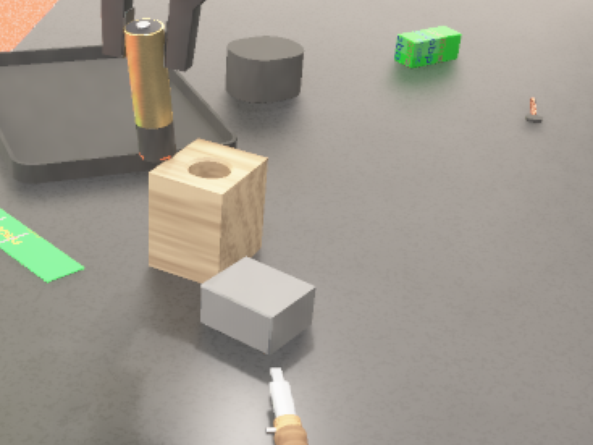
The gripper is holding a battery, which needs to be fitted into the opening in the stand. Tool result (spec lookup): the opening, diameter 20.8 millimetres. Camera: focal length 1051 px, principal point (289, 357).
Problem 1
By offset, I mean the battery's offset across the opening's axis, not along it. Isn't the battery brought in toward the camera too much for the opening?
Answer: No
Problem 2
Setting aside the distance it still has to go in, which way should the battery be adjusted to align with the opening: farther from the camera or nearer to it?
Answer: Nearer
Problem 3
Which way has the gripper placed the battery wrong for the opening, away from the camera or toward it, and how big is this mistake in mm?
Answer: Away from the camera, 9.1 mm.
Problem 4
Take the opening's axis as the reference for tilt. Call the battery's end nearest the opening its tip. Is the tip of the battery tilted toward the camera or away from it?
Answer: away
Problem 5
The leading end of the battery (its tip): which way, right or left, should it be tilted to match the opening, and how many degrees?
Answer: Left, 6°
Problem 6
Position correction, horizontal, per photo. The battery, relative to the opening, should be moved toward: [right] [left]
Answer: Right
